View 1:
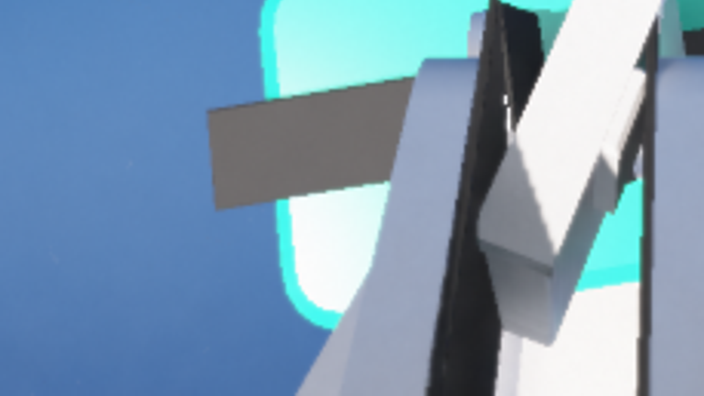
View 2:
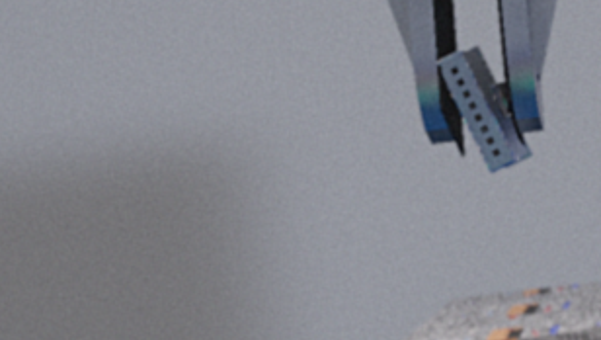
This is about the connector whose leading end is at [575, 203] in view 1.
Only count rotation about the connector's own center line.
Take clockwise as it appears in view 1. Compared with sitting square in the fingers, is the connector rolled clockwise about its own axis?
Yes
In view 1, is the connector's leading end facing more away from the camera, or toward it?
Away
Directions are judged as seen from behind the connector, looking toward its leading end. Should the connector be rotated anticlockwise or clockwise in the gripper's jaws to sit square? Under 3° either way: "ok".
Anticlockwise
